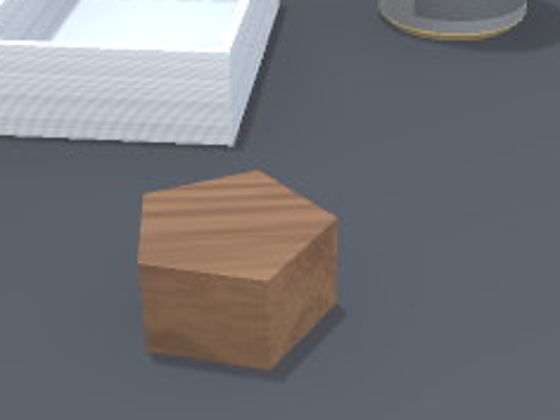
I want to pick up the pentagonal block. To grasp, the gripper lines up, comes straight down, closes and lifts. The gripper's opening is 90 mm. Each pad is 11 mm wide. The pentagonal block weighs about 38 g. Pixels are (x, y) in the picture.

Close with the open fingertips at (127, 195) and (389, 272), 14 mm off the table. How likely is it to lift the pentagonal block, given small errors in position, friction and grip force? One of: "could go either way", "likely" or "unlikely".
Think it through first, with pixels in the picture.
Way in: clear.
The fingers overlap it by 15 mm from their tips.
Width at the pads: 42 mm
Once gripped, the pads press on it about 20° from head-on.
Weight: about 38 g
Center of mass: (231, 266), 19 mm horizontally from the middle of where it's gripped
The pads can hold that.
Answer: likely
